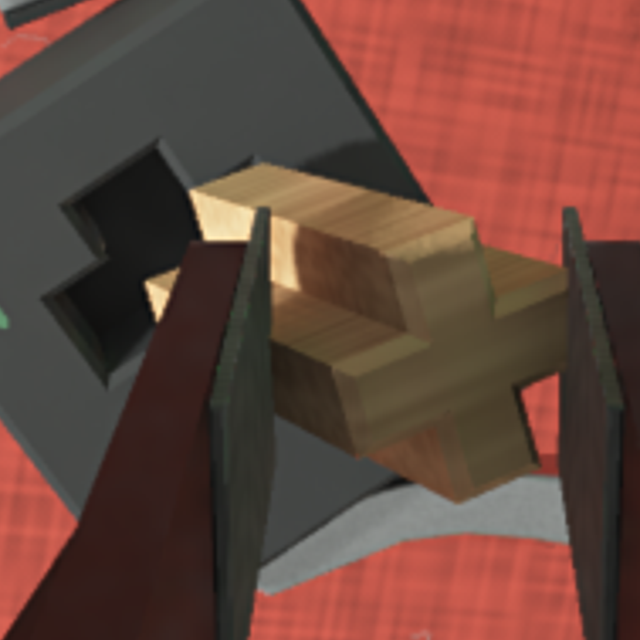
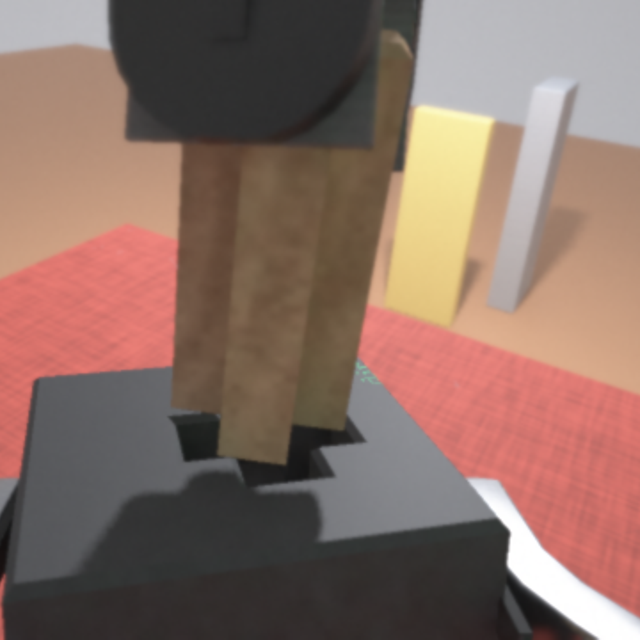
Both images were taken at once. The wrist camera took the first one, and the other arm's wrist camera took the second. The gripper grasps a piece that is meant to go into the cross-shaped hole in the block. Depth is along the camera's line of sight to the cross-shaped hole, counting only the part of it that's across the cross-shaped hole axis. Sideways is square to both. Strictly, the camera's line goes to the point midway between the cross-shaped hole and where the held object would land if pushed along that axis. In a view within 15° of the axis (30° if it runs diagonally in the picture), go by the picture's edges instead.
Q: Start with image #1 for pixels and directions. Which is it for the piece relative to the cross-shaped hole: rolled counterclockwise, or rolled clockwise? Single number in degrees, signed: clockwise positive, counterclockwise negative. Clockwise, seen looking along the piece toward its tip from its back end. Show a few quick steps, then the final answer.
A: Across its tip, its midline runs from (226, 187) to (281, 368)
Matched to the cross-shaped hole, that would run from (200, 201) to (306, 354)
So it's rolled about 18° clockwise
Answer: 18
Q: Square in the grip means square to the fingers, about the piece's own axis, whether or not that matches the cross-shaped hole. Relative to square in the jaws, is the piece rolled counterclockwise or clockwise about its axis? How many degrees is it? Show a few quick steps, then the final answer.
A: Across its tip, its midline runs from (226, 187) to (281, 368)
Square in the fingers, that would run from (253, 181) to (255, 375)
So it's rolled about 17° counterclockwise
Answer: 17° counterclockwise
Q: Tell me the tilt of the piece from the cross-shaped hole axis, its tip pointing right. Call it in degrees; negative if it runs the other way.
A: -14
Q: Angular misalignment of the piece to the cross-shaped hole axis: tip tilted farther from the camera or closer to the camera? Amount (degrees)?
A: 3° farther
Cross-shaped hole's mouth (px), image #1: (181, 272)
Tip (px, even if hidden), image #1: (254, 279)
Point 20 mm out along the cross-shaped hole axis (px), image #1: (211, 335)
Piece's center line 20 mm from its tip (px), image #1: (333, 310)
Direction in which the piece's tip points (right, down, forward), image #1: [-0.42, -0.13, 0.90]
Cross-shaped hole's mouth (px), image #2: (264, 428)
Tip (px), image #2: (258, 404)
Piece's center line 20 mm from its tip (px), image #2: (273, 272)
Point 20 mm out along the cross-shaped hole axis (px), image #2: (267, 293)
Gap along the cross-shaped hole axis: 7.0 mm
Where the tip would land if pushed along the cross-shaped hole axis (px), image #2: (257, 453)
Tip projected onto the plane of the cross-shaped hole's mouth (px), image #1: (242, 258)
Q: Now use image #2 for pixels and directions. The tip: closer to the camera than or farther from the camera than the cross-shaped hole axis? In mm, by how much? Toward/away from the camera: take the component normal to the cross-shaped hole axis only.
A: 6.2 mm closer
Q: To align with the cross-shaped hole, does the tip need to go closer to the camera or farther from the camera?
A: Farther
